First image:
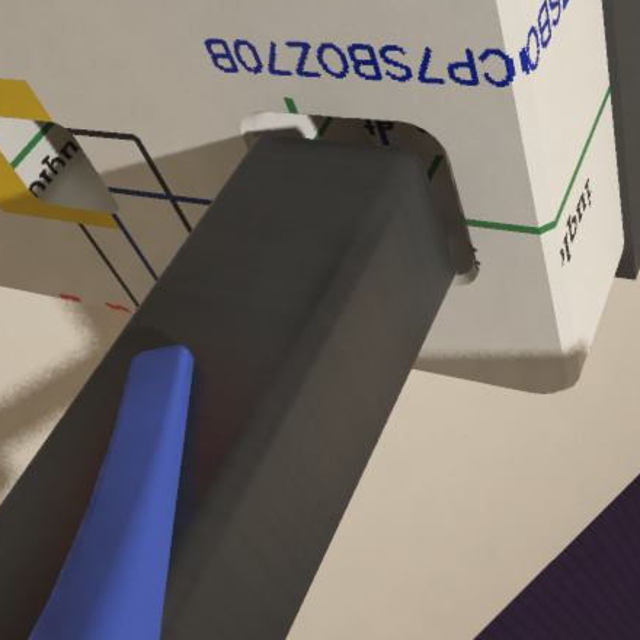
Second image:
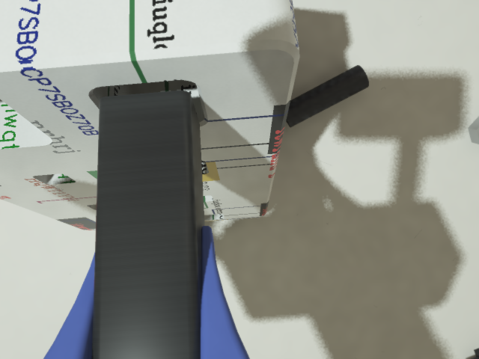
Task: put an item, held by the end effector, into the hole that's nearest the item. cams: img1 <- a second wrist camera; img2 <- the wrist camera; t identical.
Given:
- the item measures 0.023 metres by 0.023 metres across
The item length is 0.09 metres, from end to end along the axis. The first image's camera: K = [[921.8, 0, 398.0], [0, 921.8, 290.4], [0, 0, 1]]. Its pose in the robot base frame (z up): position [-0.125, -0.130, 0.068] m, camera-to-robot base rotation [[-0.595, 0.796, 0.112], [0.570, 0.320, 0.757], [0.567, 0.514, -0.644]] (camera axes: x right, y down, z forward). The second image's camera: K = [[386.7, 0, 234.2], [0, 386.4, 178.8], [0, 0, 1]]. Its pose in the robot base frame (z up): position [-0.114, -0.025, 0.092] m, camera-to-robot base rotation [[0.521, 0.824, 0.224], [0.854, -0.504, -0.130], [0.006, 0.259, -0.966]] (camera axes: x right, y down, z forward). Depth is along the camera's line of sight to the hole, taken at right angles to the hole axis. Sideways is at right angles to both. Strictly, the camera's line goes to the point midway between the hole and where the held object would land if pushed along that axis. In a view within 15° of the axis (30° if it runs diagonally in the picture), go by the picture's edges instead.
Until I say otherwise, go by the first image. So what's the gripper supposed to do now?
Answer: It's lined up and straight, so push it straight in.
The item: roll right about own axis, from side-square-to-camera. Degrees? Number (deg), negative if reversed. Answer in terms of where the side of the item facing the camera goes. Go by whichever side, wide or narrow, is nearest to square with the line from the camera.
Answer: -36
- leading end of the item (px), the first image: [357, 210]
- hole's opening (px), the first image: [361, 203]
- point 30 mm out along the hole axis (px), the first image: [250, 396]
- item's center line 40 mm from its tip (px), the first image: [198, 486]
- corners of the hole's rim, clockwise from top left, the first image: [238, 115], [433, 130], [476, 284], [305, 258]
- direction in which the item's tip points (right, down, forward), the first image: [0.38, -0.75, 0.54]
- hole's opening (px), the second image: [153, 109]
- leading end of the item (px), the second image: [153, 114]
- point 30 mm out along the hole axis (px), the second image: [155, 217]
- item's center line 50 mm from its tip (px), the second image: [156, 305]
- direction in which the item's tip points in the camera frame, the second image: [-0.07, -0.96, 0.28]
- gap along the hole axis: 1.3 mm
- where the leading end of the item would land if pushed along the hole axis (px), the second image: [153, 109]
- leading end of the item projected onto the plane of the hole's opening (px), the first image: [361, 203]
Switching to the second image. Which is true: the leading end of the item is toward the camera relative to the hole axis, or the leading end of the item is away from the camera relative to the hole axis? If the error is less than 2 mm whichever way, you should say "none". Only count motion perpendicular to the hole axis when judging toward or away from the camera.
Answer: none
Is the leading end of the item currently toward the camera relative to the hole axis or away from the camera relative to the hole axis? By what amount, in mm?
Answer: 0.0 mm
